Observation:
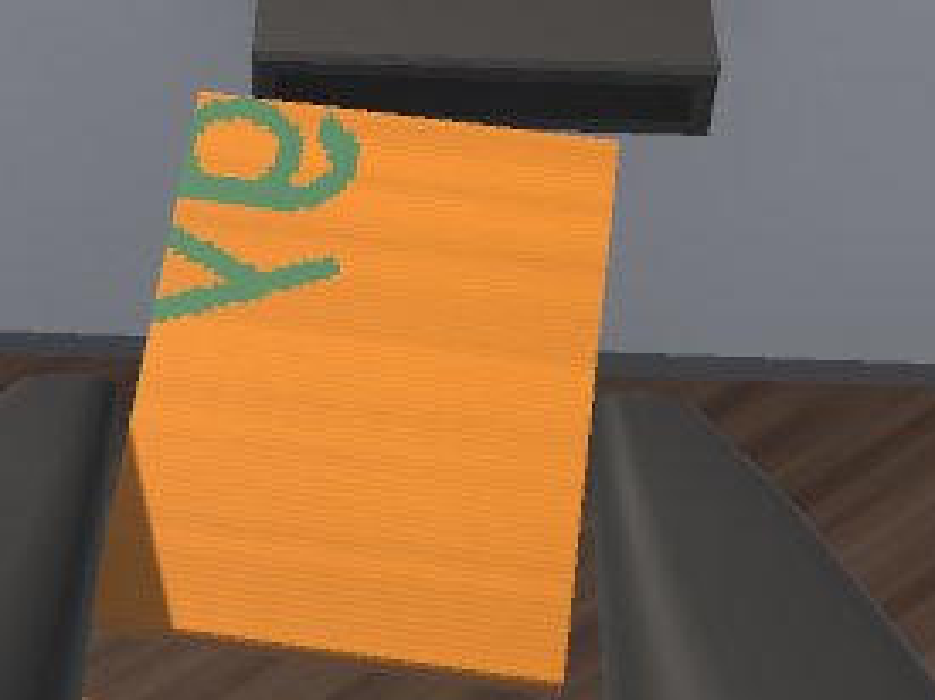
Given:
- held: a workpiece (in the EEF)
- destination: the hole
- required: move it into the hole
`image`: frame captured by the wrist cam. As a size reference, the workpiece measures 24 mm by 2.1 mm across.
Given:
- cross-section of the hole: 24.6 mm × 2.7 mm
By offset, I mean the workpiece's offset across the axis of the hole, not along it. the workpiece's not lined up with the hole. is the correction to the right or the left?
to the right

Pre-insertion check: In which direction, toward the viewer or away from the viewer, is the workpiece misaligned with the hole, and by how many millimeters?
Toward the viewer, 1 mm

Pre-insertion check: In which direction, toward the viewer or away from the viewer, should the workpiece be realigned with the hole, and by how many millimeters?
Away from the viewer, 1 mm

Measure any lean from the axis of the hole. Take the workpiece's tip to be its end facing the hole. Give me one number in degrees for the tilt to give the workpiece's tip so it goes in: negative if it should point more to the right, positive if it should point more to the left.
+8°

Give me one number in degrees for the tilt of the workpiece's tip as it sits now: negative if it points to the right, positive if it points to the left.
-8°

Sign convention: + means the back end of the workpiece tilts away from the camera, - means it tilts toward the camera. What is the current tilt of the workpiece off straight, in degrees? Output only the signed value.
+19

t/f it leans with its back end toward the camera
false

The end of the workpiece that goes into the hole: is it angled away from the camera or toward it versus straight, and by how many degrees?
Toward the camera, 19°
